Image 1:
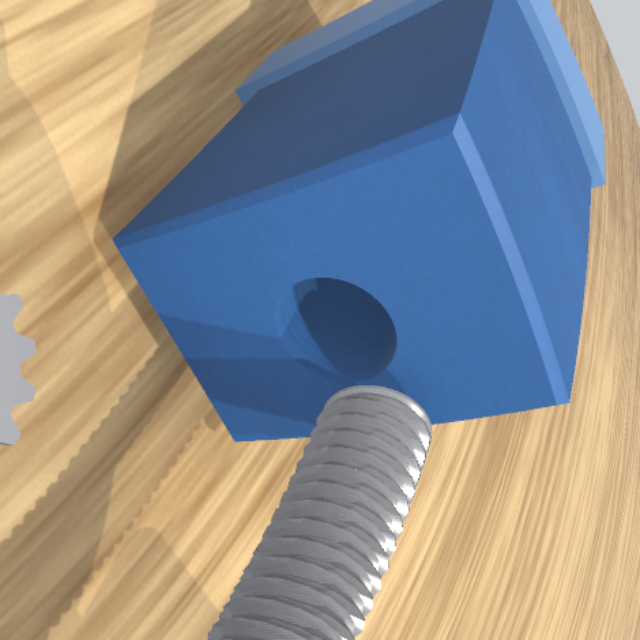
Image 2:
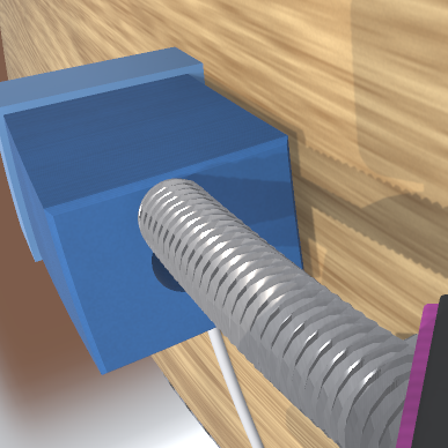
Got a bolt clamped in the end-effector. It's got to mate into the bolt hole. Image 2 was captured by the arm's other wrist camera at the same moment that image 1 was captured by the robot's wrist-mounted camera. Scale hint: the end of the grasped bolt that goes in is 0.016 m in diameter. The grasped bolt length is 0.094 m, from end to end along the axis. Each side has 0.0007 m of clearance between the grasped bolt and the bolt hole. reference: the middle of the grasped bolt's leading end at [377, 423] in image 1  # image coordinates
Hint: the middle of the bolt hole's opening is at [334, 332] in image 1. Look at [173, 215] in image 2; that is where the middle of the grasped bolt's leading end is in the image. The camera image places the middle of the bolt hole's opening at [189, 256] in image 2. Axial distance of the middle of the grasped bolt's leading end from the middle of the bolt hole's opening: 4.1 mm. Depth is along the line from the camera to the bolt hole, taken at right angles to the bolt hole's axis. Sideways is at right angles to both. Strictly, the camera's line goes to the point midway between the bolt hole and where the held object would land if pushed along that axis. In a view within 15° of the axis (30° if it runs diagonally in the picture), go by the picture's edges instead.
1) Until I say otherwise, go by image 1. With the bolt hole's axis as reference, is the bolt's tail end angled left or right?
Right
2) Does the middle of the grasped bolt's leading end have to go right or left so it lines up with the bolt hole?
Left
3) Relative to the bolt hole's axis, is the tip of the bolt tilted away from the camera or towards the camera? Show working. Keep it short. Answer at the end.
Tip at [377, 423]
30 mm back along its center line: [292, 621]
If it were straight, that would be at [277, 610]
The difference has a component of 3.5 px away from the camera
At about 4.13 px/mm, that's 3.5 / 4.13 = 0.8 mm
Its tail end leans asin(0.8 / 30) = 2° that way, so its tip points towards the camera
Answer: Towards
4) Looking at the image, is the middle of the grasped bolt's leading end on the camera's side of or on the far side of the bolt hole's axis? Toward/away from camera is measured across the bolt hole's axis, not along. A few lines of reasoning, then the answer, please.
Image 1: tip at [377, 423], bolt hole at [334, 332]
Image 2: tip at [173, 215], bolt hole at [189, 256]
Let g be the gap along the axis, d the offset away from image 1's camera, and s the offset to the right in image 1
s ≈ 10.8 mm
In image 1 it looks 7.7 mm out along the axis: 0.7 g + 0.71 d - 0.05 s = 7.7
In image 2 it looks 3.2 mm across the axis (right is positive): 0.93 d - 0.36 s = 3.2
Solving: g = 4.0 mm, d = 7.6 mm
Answer: Far side
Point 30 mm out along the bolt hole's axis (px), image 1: [229, 506]
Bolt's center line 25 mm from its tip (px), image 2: [228, 269]
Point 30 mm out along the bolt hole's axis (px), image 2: [263, 331]
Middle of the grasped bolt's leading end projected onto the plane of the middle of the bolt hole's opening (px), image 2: [165, 206]
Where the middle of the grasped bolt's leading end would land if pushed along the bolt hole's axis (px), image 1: [387, 401]
